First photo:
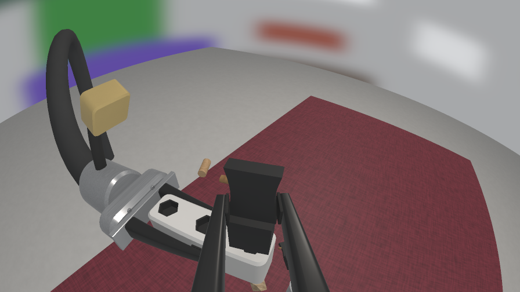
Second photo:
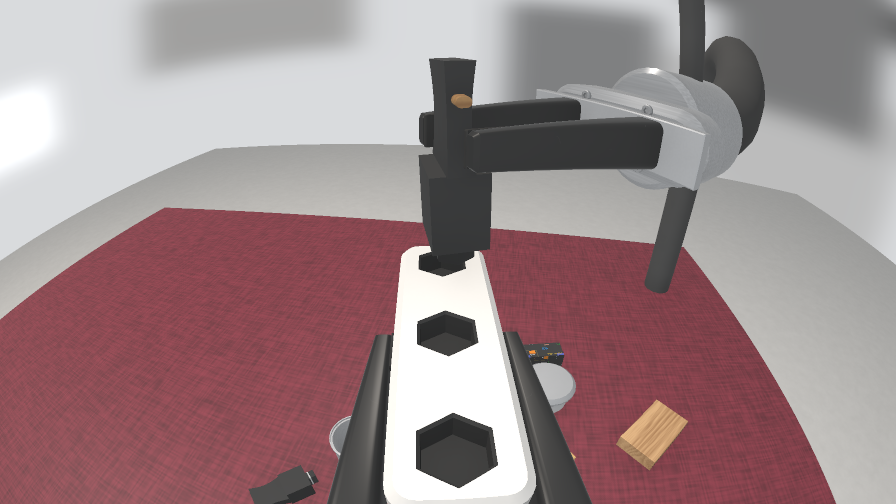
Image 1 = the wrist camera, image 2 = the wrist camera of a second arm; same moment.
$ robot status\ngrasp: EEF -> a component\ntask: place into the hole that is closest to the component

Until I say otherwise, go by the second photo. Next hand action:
Tilt the component's rear end 2.2° to the right, pivoting on its tip. Roll it 7.8° clockwise, as seen from its rear end. Shift the component 4.5 mm to the left and 1.4 mm nearer to the camera. Then slide it straight in.
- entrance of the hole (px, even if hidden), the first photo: (253,242)
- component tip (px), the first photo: (252,245)
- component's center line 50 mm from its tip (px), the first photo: (253,194)
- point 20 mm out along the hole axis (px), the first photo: (253,226)
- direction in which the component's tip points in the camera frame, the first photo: [-0.04, 0.85, 0.52]
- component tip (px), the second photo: (454,254)
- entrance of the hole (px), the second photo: (441,261)
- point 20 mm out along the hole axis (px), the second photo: (442,211)
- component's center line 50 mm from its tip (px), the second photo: (451,115)
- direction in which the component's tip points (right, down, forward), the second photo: [0.03, 0.86, 0.52]
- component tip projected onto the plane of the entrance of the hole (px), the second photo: (454,260)
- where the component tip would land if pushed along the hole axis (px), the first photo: (252,247)
